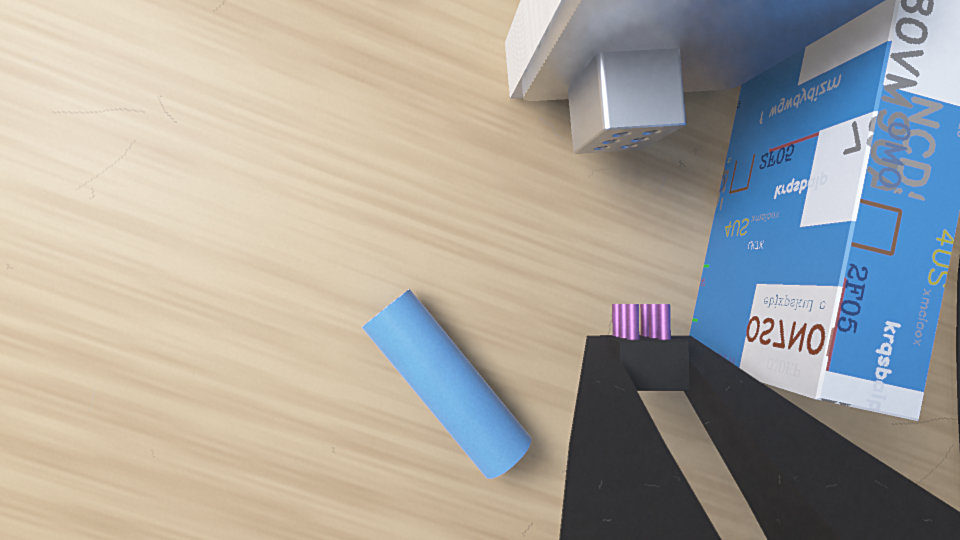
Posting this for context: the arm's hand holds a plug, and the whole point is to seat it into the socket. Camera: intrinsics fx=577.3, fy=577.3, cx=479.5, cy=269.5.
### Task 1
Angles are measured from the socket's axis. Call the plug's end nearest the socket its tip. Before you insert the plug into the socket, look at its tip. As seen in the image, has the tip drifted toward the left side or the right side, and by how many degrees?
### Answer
The right side, 4 degrees
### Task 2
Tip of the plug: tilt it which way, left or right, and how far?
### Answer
4° to the left
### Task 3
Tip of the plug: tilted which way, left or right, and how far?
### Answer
4° to the right
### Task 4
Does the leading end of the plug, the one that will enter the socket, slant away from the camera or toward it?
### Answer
away
